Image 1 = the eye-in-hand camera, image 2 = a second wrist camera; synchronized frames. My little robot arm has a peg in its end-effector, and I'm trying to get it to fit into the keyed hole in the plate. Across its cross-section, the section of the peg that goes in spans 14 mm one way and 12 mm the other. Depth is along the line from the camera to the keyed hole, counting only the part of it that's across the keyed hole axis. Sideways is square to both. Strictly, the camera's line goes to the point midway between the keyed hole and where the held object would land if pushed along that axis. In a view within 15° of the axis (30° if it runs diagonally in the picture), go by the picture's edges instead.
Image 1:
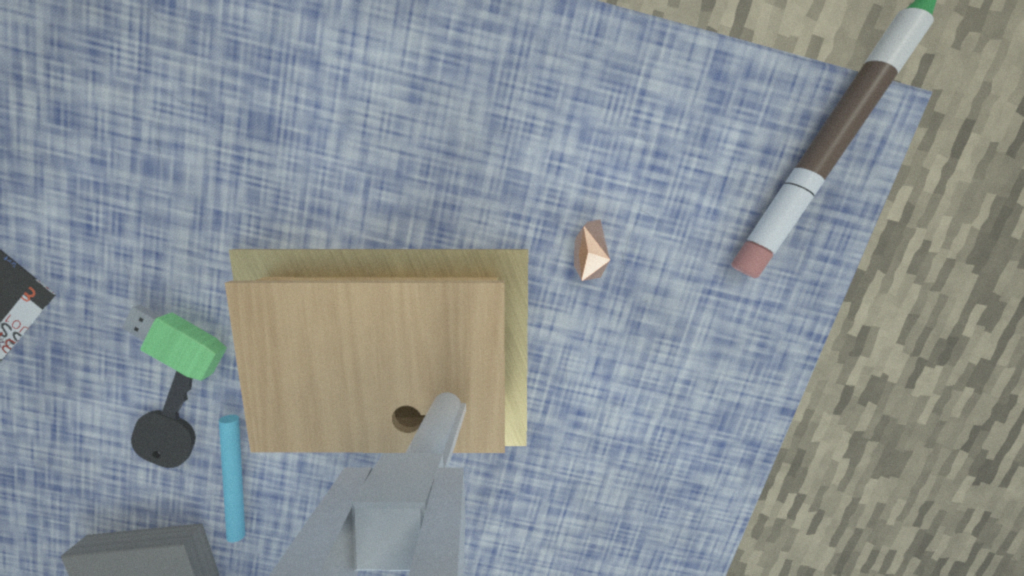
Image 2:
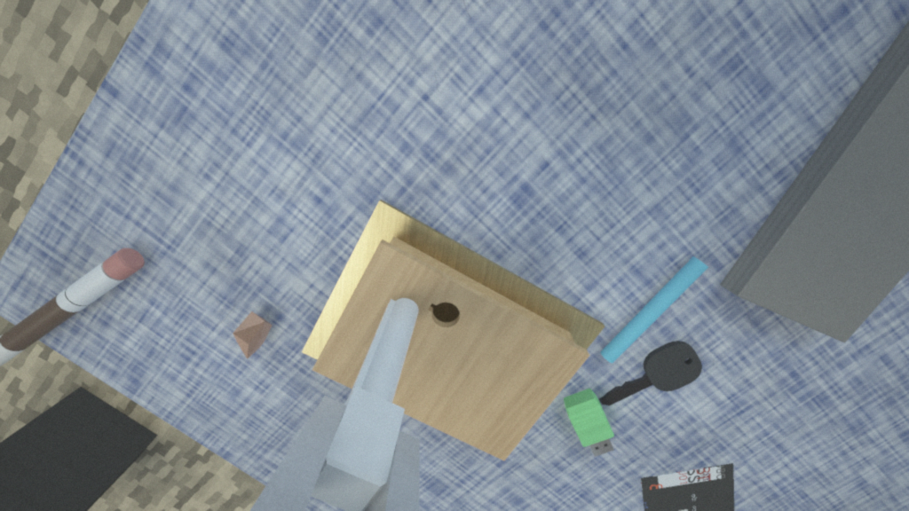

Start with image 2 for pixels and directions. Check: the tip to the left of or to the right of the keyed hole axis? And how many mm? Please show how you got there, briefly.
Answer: Tip at (405,309), keyed hole at (445,315)
Gap along the axis ≈ 0.9 mm
Pushed straight in, it lands at (405,308)
Its miss has a component of 40.8 px to the left
Scale that way ≈ 2.21 px/mm
Offset = 40.8 / 2.21 = 18.5 mm
=> 18.5 mm left
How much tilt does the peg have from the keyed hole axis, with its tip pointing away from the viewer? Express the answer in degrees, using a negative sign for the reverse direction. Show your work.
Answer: Tip at (405,309)
50 mm back along its center line: (377,390)
If it were straight, that would be at (384,376)
The difference has a component of 15.4 px away from the viewer
At about 2.47 px/mm, that's 15.4 / 2.47 = 6.2 mm
Its tail end leans asin(6.2 / 50) = 7° that way, so its tip points toward the viewer
=> -7
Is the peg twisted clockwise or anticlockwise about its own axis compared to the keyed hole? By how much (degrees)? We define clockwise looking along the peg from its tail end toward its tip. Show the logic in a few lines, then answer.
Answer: Across its tip, its midline runs from (391,302) to (418,316)
Matched to the keyed hole, that would run from (391,302) to (418,316)
So it's rolled about 0°
=> 0°
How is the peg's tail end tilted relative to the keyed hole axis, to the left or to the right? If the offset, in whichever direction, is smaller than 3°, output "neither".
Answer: neither
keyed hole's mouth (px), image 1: (406,419)
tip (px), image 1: (447,406)
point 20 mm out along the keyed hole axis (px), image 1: (394,445)
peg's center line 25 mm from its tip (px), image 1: (436,430)
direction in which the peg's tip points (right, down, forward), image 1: [0.01, -0.11, 0.99]
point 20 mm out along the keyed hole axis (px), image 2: (443,337)
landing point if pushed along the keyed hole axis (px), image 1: (447,405)
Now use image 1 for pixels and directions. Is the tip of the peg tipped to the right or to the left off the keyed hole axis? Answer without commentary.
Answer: right
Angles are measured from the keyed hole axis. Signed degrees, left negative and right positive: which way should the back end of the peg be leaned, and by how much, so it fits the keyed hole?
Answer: +3°
